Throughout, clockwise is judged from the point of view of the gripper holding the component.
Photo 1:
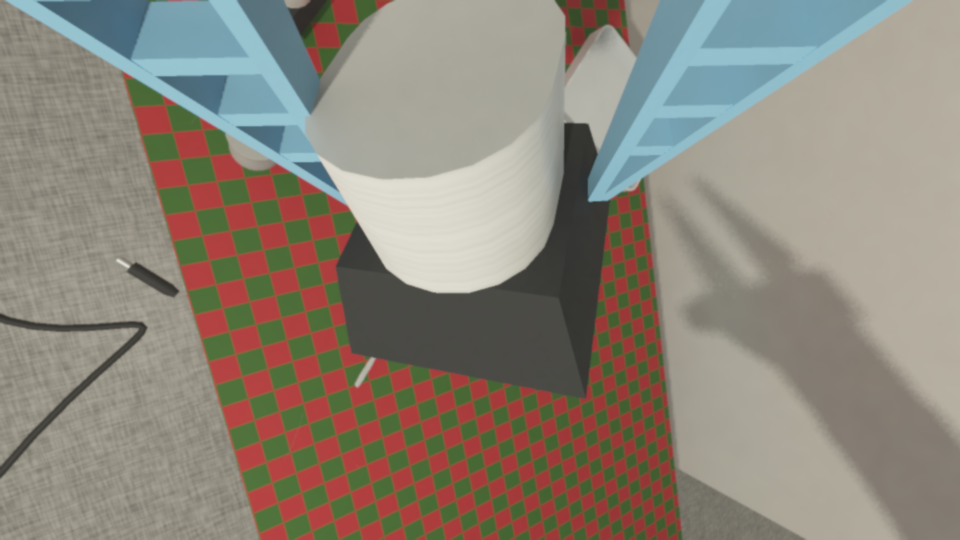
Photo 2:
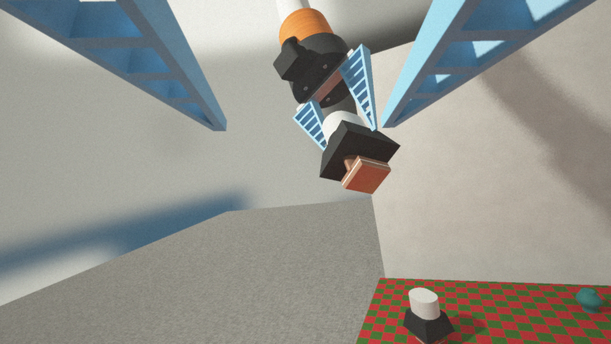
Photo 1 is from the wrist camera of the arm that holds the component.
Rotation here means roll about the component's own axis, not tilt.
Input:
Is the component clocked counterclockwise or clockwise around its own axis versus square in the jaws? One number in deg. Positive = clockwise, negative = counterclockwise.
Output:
15
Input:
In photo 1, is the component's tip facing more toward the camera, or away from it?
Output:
Away
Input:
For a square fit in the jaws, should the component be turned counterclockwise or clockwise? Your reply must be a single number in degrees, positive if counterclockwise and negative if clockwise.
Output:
15
